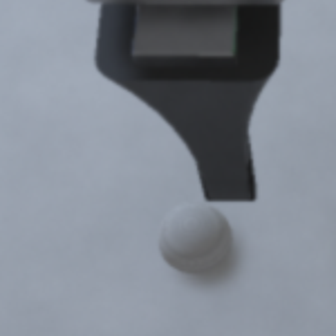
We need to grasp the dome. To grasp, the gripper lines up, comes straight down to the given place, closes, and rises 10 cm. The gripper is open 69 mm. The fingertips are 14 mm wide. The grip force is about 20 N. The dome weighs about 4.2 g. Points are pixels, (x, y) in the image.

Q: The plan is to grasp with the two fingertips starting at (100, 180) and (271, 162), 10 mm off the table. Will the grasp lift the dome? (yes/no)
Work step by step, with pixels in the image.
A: Way in: clear.
Between the pads: nothing. They close 8 mm to the side of it.
Answer: no
